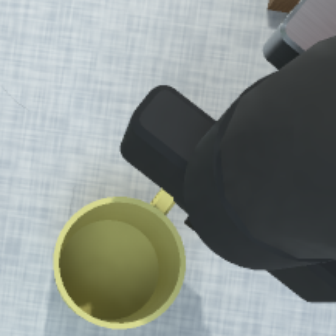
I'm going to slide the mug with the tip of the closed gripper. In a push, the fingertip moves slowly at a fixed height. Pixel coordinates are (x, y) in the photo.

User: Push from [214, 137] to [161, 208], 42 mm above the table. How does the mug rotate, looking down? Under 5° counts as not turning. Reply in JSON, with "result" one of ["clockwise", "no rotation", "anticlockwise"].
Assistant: {"result": "no rotation"}
